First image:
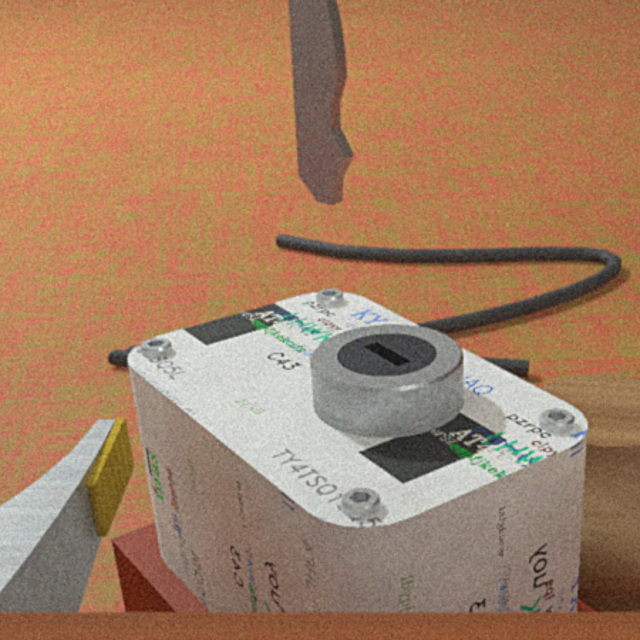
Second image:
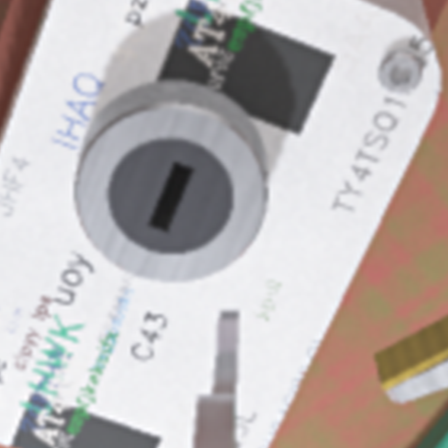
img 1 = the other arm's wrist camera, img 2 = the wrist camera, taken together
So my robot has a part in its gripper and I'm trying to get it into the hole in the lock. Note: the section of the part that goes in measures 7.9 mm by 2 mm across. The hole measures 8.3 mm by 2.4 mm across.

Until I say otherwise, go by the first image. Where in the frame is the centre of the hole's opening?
(386, 354)
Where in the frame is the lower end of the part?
(329, 201)
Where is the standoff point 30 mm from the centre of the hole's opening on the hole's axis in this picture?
(377, 138)
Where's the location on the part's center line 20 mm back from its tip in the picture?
(322, 34)
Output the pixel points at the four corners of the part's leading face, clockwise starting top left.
(317, 202), (326, 198), (342, 201), (332, 205)
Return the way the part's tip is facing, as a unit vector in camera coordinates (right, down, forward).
[-0.01, 0.88, 0.47]
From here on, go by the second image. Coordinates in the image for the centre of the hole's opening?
(170, 197)
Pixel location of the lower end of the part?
(229, 320)
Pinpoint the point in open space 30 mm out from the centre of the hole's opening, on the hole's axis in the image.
(159, 323)
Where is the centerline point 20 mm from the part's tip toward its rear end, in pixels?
(222, 420)
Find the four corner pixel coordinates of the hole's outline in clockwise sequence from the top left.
(174, 160), (194, 168), (167, 232), (147, 225)
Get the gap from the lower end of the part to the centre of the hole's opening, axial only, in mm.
23.2 mm
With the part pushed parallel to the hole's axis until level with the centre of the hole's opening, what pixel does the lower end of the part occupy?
(230, 224)
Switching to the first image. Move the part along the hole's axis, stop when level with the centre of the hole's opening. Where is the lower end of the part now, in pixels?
(340, 367)
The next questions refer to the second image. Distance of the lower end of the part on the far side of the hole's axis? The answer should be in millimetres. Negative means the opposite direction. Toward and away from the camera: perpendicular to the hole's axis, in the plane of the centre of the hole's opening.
2.8
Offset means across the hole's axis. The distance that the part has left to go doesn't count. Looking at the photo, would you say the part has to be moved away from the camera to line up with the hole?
No
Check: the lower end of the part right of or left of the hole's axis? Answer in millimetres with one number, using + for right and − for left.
6.8
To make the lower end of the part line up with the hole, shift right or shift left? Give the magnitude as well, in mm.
left, 6.8 mm
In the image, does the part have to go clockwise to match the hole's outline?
Yes.
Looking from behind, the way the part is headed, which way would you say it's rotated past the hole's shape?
Counterclockwise.
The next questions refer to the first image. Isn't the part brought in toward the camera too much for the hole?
Yes
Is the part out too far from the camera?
No
